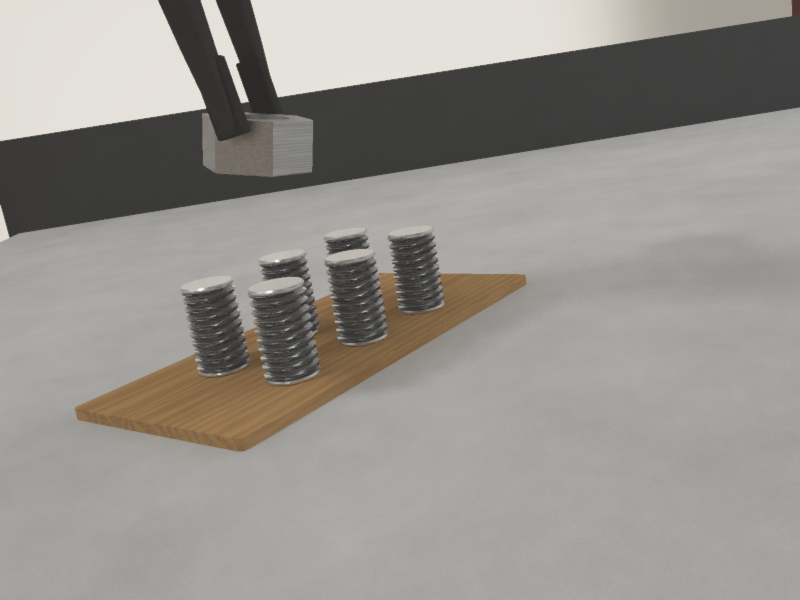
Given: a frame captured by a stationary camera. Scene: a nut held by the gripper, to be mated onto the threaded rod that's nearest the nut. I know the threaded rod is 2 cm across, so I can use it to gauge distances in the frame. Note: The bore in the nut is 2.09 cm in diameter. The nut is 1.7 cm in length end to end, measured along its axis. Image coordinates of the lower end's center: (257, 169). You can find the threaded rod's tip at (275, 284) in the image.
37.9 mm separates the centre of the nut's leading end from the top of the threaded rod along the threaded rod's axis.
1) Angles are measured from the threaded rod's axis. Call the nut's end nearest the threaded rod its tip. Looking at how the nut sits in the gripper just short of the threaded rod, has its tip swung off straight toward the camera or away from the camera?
Its tip has swung 4° away from the camera.
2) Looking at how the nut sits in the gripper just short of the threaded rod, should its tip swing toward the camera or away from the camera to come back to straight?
Its tip should swing 4° toward the camera.
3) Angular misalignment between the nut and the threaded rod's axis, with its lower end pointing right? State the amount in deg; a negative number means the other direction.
-11
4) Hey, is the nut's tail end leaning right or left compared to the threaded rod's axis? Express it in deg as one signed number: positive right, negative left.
11
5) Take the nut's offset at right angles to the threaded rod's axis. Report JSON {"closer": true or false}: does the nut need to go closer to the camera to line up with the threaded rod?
{"closer": true}
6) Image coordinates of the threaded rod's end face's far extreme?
(274, 278)
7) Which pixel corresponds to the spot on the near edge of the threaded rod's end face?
(276, 289)
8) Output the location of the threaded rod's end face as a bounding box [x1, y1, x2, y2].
[248, 277, 302, 291]
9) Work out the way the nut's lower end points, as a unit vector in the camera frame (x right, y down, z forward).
[-0.05, 0.96, 0.28]
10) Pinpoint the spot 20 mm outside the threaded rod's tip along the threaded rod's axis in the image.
(264, 225)
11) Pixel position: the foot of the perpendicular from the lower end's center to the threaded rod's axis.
(253, 171)
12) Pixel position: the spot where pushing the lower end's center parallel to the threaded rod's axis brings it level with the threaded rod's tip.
(278, 279)
